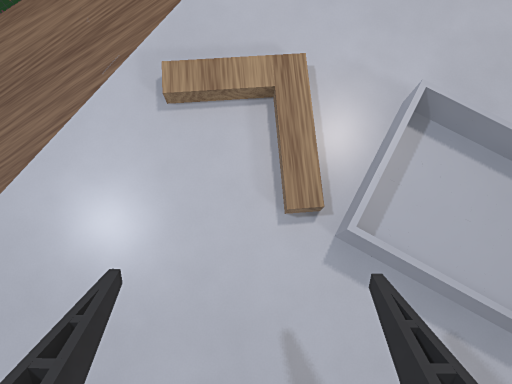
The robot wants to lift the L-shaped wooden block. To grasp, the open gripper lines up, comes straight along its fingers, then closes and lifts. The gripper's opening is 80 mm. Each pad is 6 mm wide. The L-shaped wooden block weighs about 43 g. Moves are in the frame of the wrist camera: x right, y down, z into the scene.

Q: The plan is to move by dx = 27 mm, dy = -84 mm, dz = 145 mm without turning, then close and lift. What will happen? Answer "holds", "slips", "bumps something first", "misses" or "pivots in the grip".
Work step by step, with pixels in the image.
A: Open fingertips: [232, 109] and [347, 112]
Their height above the table: 8 mm
Way in: clear.
The fingers overlap it by 13 mm from their tips.
Width at the pads: 24 mm
Once gripped, the pads press on it about 5° from head-on.
Weight: about 43 g
Center of mass: [263, 110]
The pads can hold that.
Answer: holds

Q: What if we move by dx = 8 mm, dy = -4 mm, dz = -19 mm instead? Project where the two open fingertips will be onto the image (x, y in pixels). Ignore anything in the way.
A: [126, 275] and [419, 280]

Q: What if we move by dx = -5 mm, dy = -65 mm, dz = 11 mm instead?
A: [118, 81] and [347, 88]

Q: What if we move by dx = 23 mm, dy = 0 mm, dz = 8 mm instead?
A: [196, 271] and [428, 275]
